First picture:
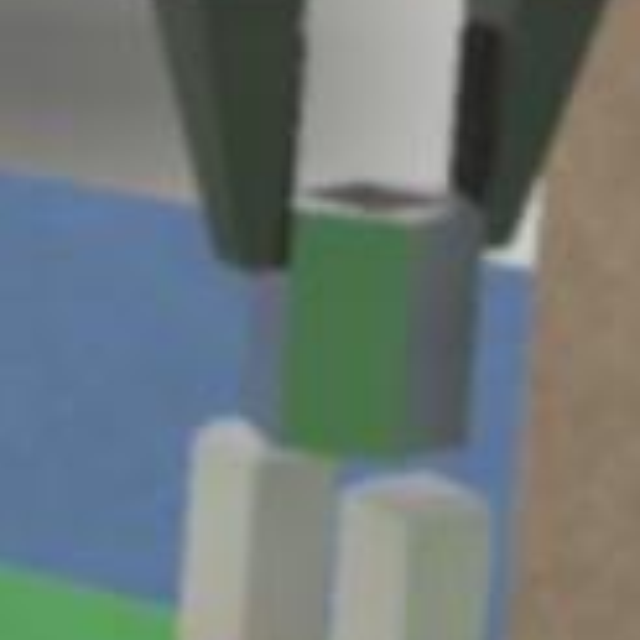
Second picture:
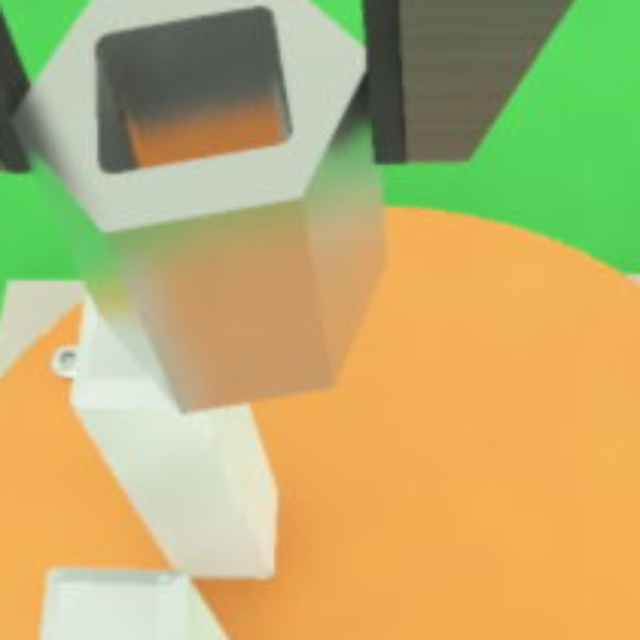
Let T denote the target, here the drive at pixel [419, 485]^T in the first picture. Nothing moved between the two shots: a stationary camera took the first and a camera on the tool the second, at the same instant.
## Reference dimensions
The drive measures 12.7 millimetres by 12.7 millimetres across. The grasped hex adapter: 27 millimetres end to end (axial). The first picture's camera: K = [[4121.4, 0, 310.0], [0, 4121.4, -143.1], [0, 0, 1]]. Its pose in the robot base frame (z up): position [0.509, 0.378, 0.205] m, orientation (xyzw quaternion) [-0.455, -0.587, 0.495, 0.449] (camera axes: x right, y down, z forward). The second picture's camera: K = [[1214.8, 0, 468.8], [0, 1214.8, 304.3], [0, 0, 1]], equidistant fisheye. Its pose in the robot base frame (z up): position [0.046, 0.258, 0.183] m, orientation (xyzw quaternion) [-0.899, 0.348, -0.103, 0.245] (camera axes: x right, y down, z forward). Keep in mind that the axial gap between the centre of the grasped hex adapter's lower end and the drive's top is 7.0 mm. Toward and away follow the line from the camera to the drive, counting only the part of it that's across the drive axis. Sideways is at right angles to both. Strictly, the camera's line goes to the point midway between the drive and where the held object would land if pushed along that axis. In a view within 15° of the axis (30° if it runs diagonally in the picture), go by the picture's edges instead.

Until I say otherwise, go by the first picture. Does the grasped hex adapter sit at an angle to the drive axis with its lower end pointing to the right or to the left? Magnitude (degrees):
0°
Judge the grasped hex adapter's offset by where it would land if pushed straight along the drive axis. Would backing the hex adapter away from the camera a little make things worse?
No
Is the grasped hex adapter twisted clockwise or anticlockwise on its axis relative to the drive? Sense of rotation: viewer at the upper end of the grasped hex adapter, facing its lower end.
Anticlockwise
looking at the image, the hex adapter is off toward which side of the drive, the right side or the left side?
the left side
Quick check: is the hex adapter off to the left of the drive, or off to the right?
It's off to the left.
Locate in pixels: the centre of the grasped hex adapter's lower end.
[352, 434]
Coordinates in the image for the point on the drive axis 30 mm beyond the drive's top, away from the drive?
[440, 222]
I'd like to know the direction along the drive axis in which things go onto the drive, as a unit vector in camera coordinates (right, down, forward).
[-0.08, 0.99, 0.10]
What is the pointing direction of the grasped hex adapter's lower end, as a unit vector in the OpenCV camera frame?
[-0.08, 0.99, 0.10]
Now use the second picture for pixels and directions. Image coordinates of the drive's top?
[137, 336]
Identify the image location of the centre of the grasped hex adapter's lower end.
[242, 289]
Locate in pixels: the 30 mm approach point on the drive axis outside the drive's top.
[50, 131]
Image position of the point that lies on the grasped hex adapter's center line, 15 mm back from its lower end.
[214, 186]
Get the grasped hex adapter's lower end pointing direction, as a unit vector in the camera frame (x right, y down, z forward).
[-0.01, 0.51, 0.86]
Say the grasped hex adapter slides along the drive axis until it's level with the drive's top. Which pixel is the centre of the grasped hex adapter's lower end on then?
[253, 329]
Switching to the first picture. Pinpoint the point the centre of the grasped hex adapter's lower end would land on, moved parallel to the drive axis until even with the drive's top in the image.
[347, 496]
